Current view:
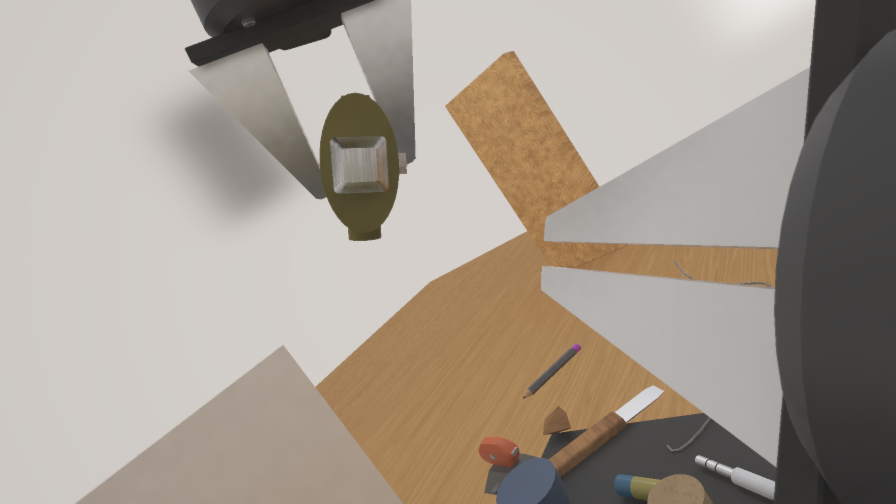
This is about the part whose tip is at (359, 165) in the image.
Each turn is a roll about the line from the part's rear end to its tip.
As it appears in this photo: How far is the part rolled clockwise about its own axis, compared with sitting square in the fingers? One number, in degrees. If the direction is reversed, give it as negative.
19.8
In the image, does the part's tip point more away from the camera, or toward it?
Toward
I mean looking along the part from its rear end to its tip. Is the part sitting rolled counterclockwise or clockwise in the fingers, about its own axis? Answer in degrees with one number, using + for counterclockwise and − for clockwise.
19.8
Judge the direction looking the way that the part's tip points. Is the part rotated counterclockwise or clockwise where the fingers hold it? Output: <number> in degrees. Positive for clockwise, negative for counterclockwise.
-19.8
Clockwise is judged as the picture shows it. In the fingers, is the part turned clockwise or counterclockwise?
Clockwise
